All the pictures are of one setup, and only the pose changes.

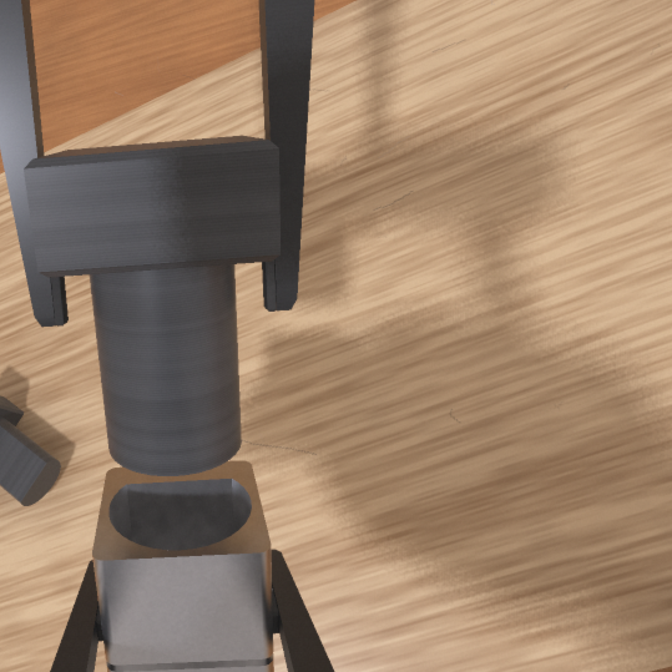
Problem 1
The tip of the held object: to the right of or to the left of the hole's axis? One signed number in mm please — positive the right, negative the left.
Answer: 0.0
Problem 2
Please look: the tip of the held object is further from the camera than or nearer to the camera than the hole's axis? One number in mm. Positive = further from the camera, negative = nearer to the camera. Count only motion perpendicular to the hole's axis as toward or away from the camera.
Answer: 0.0
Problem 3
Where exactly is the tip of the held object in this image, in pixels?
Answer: [174, 441]
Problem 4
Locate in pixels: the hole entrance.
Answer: [179, 504]
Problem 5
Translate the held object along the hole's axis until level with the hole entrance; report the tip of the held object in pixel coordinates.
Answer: [179, 504]
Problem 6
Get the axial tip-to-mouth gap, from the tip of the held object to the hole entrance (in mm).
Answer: 11.9 mm

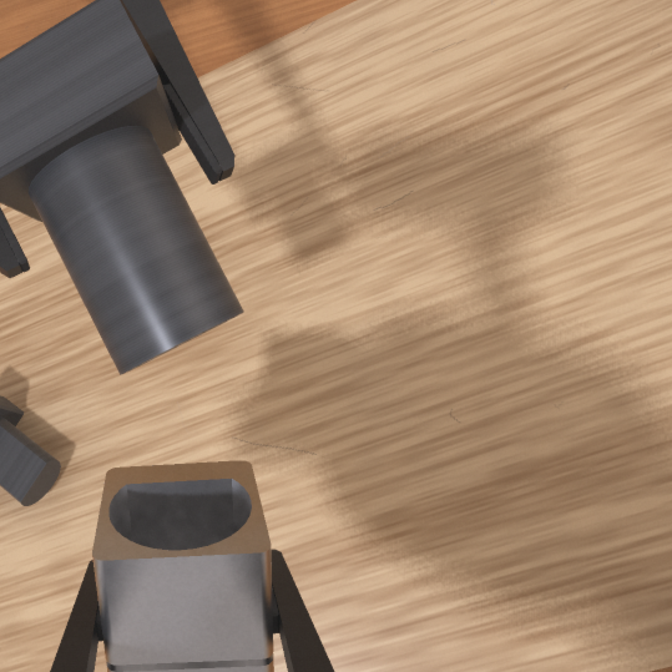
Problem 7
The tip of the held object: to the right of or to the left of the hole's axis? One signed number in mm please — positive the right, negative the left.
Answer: 2.2
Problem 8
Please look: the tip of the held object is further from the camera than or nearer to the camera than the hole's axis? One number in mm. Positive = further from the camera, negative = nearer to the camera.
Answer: 0.9
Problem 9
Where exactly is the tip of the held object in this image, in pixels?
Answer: [182, 343]
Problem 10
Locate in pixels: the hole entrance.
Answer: [179, 504]
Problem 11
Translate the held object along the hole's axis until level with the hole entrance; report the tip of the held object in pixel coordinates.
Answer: [192, 500]
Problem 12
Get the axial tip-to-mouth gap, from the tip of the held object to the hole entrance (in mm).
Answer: 28.2 mm

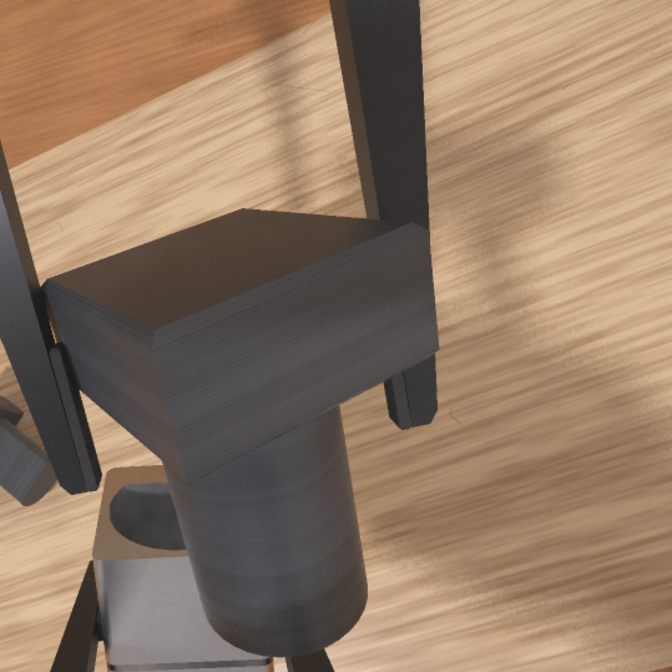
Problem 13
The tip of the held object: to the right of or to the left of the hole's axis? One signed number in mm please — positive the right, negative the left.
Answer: 14.4
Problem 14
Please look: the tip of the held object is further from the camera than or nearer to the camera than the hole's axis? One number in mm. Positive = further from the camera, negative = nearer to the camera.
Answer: -22.6
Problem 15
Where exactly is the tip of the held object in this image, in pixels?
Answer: [282, 587]
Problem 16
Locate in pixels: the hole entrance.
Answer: [179, 504]
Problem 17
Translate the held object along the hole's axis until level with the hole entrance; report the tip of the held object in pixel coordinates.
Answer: [282, 599]
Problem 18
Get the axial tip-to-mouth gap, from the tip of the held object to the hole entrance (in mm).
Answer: 2.0 mm
